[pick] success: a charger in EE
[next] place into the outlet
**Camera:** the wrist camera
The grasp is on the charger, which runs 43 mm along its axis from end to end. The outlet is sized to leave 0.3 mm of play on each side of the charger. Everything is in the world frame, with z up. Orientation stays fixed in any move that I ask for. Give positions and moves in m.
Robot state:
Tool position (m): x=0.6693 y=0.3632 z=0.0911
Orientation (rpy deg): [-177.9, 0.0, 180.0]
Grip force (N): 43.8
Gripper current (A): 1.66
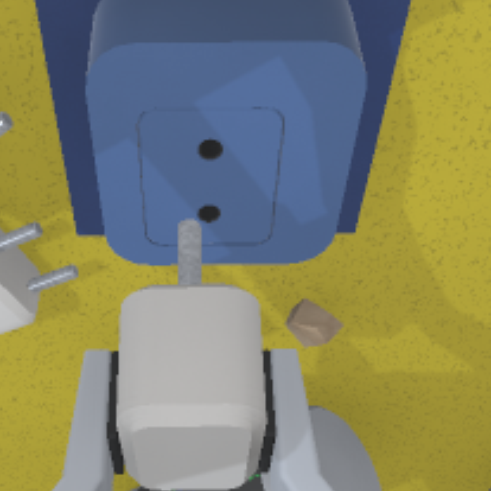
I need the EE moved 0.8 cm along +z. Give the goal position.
x=0.6693 y=0.3632 z=0.0991
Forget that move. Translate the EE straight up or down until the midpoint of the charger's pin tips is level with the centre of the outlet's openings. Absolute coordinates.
x=0.6693 y=0.3632 z=0.0554
